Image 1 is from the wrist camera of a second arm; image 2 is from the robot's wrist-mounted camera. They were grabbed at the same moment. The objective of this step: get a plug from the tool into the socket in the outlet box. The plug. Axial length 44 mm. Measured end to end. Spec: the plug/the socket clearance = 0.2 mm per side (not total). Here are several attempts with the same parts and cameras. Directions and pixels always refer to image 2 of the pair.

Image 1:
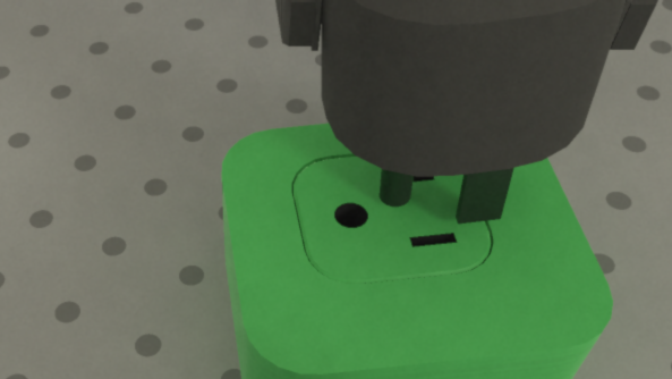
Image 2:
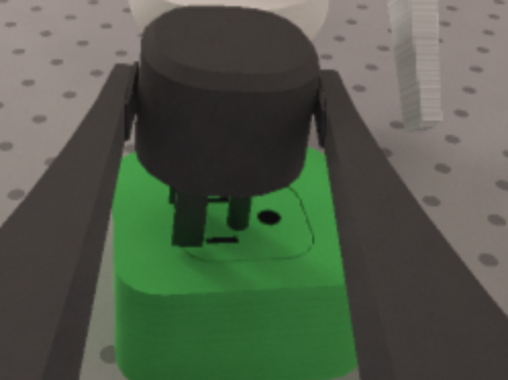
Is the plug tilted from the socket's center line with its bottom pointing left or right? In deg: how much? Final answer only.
4° left
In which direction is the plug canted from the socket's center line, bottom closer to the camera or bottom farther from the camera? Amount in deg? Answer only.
1° farther
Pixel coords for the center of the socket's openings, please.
(241, 218)
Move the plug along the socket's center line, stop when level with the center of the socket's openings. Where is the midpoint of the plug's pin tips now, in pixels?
(209, 226)
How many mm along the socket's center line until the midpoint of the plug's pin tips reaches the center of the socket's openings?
0.7 mm

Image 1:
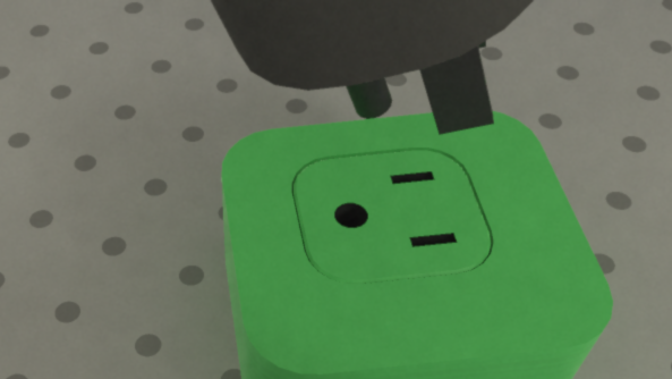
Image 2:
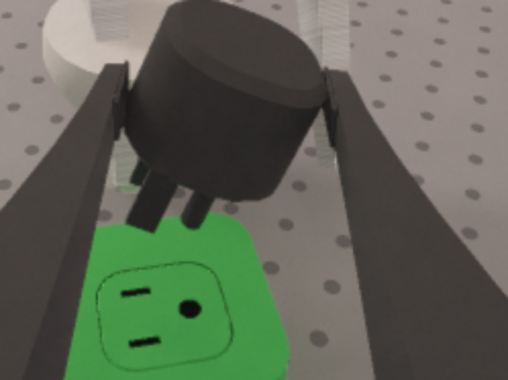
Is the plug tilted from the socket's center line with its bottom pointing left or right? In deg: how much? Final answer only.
21° left
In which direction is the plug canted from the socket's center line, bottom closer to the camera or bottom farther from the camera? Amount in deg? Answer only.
5° closer
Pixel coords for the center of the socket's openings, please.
(163, 312)
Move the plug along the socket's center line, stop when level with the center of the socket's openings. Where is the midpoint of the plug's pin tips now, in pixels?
(161, 301)
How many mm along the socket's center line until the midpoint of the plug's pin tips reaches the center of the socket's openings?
25.3 mm

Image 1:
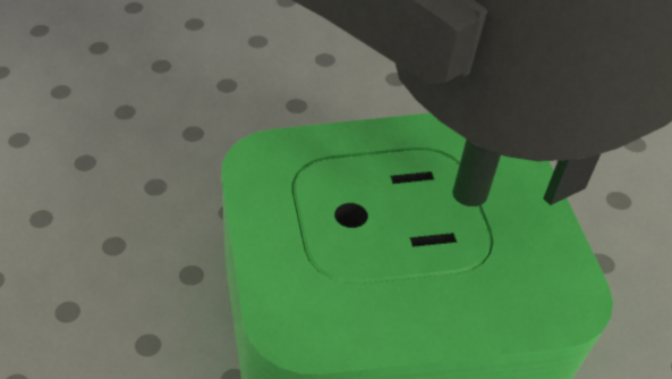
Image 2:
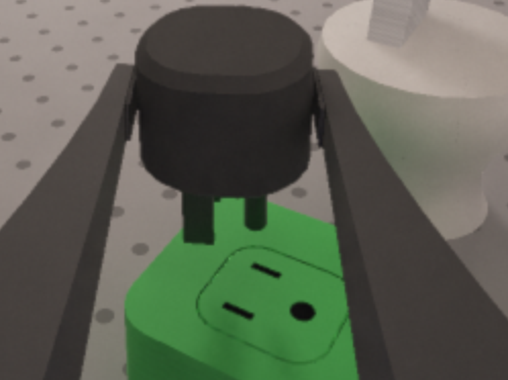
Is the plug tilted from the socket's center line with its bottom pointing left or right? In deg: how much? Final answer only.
1° right
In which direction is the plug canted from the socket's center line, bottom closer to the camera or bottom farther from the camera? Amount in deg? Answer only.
2° farther
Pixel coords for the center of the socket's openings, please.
(275, 299)
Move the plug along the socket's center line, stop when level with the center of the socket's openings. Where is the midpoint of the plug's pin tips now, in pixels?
(226, 260)
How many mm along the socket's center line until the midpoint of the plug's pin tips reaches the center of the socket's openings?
9.7 mm

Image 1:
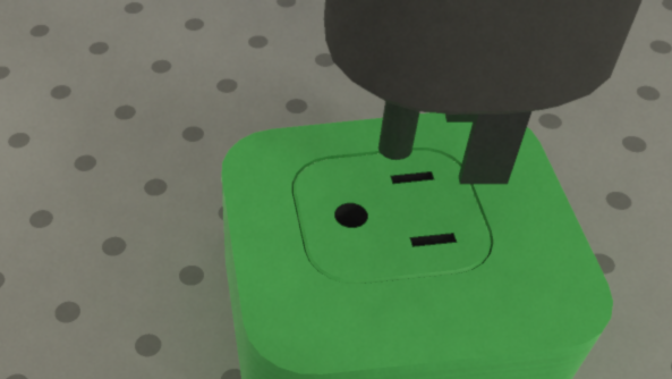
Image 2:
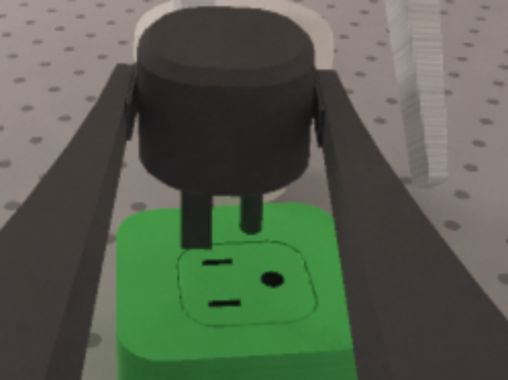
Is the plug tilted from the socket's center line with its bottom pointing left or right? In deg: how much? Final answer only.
0°
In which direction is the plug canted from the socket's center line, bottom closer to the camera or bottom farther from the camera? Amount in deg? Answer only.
3° farther
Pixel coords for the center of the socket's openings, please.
(245, 280)
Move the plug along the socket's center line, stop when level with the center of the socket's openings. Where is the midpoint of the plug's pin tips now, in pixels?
(221, 280)
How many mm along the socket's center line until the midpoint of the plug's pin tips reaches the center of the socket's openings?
12.7 mm

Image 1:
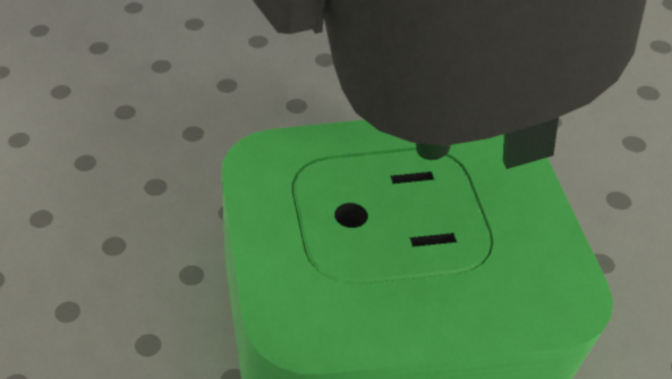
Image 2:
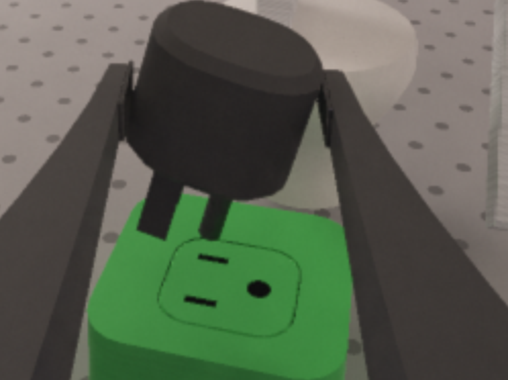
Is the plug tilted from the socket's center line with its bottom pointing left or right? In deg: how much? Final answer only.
15° left
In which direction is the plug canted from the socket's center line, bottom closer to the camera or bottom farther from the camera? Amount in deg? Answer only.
2° closer
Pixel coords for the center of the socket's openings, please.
(230, 283)
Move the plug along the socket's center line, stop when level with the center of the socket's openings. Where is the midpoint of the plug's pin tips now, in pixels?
(180, 277)
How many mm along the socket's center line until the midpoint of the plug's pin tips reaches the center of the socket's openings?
13.2 mm

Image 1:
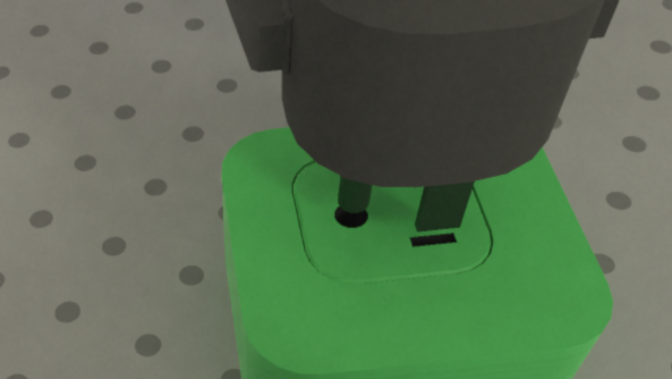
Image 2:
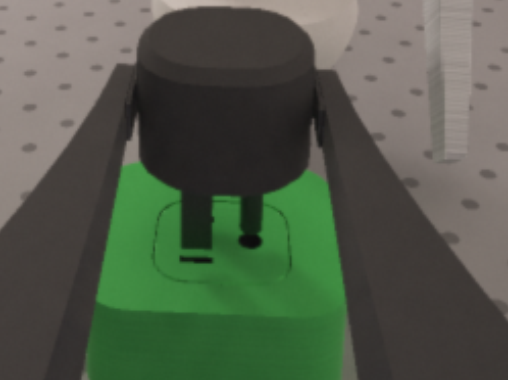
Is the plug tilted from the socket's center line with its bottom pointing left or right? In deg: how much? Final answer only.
0°
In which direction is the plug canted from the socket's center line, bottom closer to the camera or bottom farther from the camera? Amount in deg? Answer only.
0°
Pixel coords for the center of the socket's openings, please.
(222, 239)
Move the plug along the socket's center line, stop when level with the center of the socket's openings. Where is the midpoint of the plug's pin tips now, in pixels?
(222, 239)
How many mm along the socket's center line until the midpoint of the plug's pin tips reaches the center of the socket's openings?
2.8 mm
